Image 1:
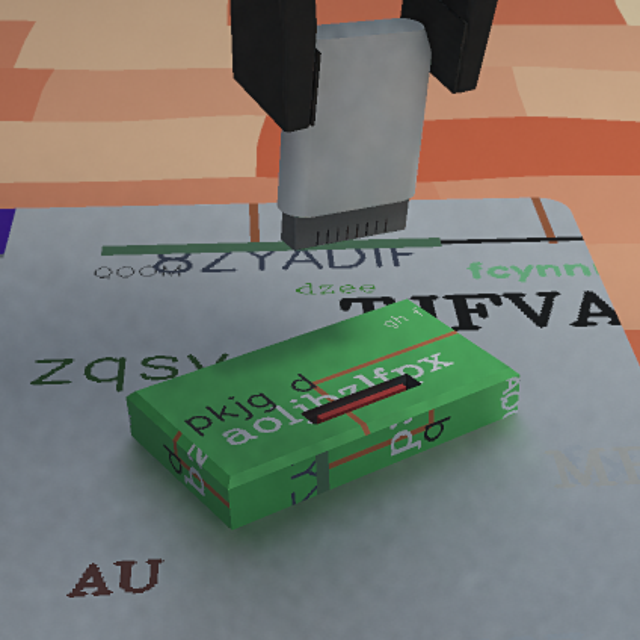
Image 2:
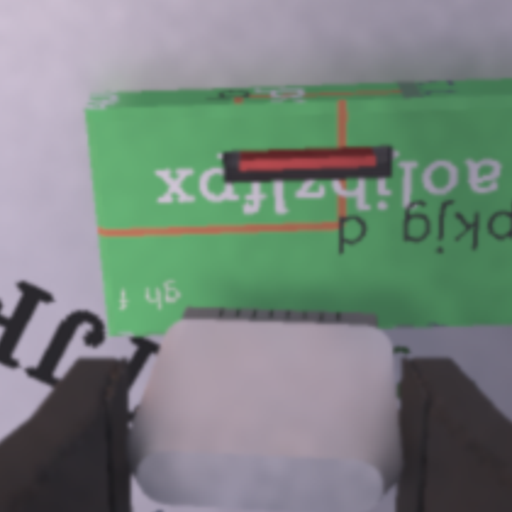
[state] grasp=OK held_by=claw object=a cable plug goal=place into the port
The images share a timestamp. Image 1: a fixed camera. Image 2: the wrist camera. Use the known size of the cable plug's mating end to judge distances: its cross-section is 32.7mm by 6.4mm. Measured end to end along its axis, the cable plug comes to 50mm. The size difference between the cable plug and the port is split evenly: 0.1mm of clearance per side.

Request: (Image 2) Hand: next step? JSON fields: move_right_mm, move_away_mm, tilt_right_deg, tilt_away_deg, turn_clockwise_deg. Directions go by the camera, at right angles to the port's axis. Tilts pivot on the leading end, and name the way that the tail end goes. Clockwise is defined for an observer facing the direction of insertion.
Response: {"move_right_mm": 8.1, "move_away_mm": -15.5, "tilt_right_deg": 4, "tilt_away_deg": 4, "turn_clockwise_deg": -2}
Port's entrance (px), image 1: [362, 398]
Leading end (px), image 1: [344, 234]
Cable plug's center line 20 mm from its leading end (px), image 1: [351, 156]
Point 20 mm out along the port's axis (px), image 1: [361, 328]
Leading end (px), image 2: [280, 326]
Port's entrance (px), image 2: [307, 164]
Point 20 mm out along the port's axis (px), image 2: [313, 201]
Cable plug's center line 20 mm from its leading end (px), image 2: [273, 378]
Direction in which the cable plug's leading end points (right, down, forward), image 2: [0.09, -0.42, 0.91]
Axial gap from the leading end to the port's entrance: 36.3 mm
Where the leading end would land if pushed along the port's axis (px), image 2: [274, 242]
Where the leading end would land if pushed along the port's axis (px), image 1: [347, 363]
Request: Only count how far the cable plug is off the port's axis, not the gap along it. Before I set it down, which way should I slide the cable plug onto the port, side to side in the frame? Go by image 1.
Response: Right
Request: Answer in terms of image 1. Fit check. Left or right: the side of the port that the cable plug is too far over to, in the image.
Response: Left
